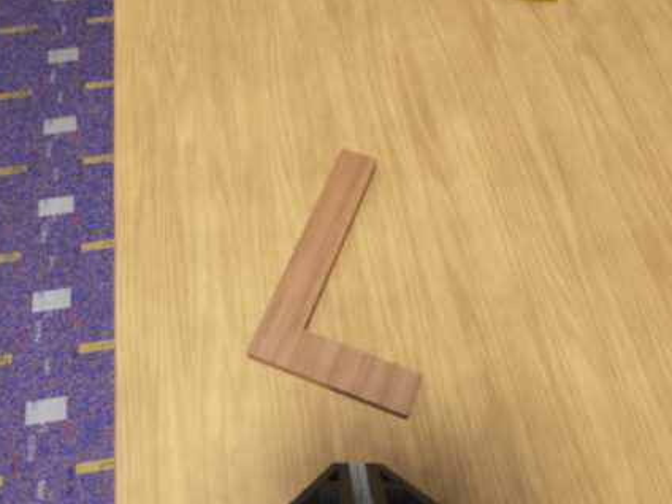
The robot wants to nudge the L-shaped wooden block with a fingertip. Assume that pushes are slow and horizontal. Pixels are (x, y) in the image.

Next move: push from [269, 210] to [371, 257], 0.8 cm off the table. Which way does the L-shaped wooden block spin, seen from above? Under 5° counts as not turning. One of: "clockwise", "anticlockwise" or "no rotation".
clockwise

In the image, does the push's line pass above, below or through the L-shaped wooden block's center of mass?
Above it

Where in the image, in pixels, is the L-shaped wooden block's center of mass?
[327, 289]

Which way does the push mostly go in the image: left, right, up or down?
right
